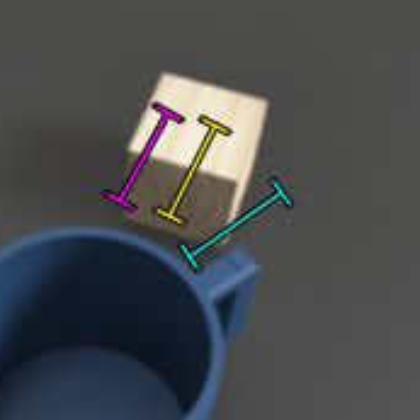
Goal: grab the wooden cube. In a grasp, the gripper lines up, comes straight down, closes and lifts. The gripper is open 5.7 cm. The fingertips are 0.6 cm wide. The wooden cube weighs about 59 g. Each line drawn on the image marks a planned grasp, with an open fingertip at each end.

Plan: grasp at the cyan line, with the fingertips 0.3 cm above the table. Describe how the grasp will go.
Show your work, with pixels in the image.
Open fingertips: (189, 256) and (281, 192)
Way in: clear.
The fingers overlap it by 4.4 cm from their tips.
They meet a corner or a slope.
That's too steep for friction to hold.
Answer: It slips out as the fingers close.
